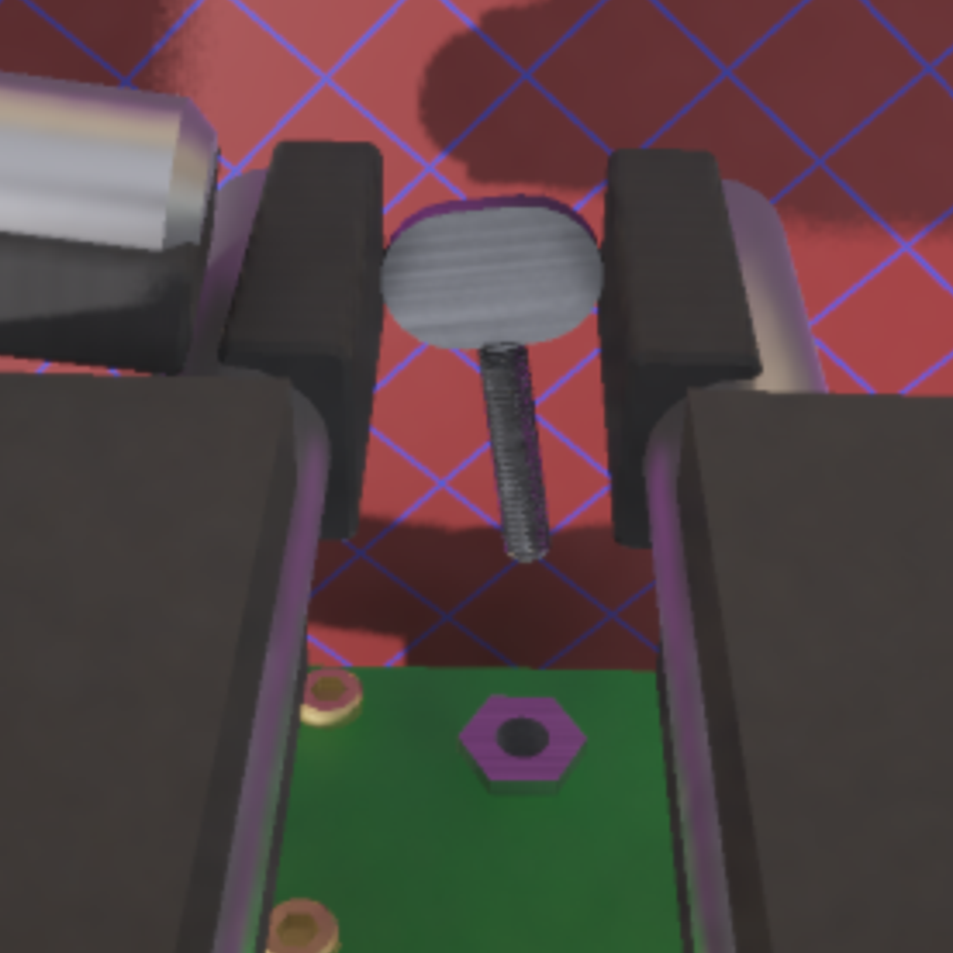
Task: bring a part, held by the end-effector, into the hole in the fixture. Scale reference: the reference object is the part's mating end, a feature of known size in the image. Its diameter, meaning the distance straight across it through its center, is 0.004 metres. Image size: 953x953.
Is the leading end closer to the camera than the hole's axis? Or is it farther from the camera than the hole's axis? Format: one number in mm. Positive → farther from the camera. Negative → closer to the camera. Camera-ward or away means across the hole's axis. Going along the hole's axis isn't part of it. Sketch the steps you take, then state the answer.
Leading end at (528, 546), hole at (522, 737)
Gap along the axis ≈ 17.6 mm
Pushed straight in, it lands at (521, 705)
Its miss has a component of 31.9 px farther from the camera
Scale that way ≈ 8.46 px/mm
Offset = 31.9 / 8.46 = 3.8 mm
Answer: 3.8
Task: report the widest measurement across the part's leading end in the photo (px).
48
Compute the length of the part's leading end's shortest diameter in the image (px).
30
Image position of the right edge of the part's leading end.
(552, 545)
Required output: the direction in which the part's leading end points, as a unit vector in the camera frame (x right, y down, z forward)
[0.12, 0.88, 0.46]
